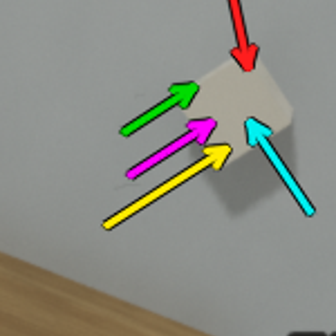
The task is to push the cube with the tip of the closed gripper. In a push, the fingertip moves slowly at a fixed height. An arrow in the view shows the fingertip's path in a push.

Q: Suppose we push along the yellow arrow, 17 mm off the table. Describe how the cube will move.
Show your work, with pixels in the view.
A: The push goes from (106, 225) to (226, 148).
In the view, it goes mostly right.
The center of mass is at (236, 104). Projected to the push's height, it's at (234, 108).
The push's line passes below the center of mass.
Pushing right, below the center of mass, turns it counterclockwise.
Answer: It slides, and turns counterclockwise by about 40° (seen from above).
